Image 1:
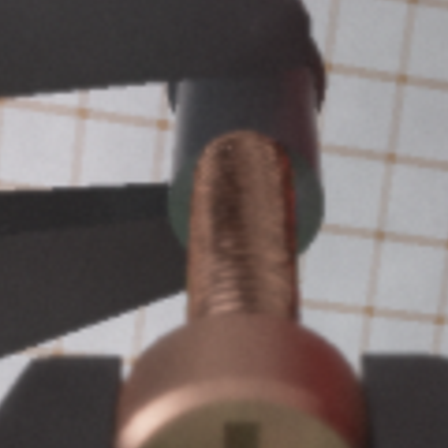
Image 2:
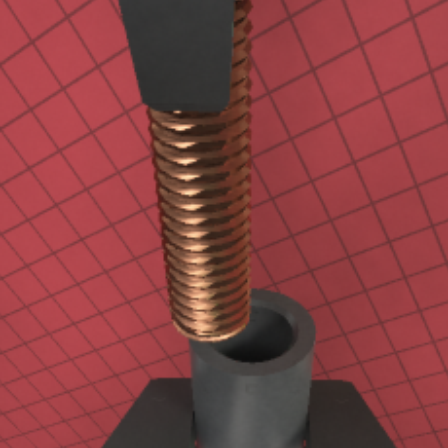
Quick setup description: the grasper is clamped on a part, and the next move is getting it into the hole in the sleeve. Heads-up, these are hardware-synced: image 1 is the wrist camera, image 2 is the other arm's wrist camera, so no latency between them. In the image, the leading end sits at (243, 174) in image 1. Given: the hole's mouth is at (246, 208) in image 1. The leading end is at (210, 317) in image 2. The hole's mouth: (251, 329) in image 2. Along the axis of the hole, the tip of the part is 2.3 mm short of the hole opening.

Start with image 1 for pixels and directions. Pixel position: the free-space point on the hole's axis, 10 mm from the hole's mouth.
(246, 260)
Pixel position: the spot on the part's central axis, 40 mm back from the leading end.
(242, 433)
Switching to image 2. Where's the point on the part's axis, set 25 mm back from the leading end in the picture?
(199, 116)
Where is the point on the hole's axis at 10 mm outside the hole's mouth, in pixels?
(252, 264)
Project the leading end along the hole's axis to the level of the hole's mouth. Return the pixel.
(211, 330)
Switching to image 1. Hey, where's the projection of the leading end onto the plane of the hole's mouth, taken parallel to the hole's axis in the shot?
(243, 163)
